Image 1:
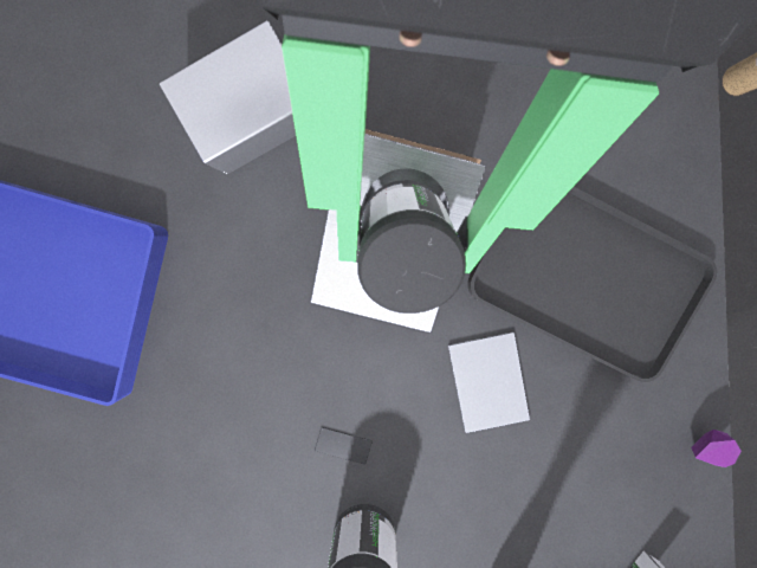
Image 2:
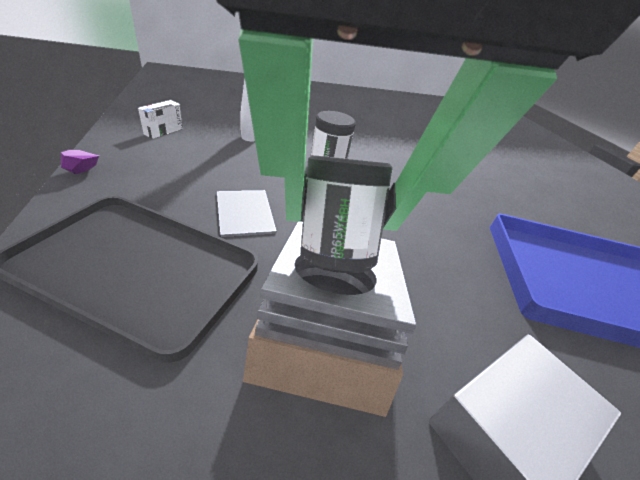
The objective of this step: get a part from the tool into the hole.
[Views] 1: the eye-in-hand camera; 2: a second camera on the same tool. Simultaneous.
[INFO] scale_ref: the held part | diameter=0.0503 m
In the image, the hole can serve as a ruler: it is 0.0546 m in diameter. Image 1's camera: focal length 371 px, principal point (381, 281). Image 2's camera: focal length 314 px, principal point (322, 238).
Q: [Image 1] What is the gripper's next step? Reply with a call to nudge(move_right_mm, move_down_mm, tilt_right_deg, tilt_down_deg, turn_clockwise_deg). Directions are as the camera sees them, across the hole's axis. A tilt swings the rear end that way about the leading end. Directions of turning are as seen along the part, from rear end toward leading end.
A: nudge(0.7, -2.5, -4, -9, 0)

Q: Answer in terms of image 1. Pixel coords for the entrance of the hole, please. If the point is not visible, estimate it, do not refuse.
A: (405, 214)

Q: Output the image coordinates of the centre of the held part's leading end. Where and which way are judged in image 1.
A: (403, 220)

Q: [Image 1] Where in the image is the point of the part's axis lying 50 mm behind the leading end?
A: (409, 258)

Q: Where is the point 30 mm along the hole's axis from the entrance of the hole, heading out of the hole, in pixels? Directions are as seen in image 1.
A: (404, 225)

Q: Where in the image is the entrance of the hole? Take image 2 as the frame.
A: (335, 270)

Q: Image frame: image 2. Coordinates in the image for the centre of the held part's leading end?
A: (338, 259)

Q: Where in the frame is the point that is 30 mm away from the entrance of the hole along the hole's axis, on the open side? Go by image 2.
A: (346, 227)

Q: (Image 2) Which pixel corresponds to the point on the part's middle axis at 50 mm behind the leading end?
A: (347, 181)

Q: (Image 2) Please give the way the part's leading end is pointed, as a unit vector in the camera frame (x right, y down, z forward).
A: [-0.10, 0.96, 0.26]

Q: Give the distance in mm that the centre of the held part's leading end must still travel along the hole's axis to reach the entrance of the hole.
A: 6.4 mm

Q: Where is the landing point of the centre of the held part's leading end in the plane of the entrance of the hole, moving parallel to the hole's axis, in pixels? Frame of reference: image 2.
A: (336, 268)

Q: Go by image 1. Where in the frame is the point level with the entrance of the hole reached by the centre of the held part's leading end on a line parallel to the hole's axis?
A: (403, 218)
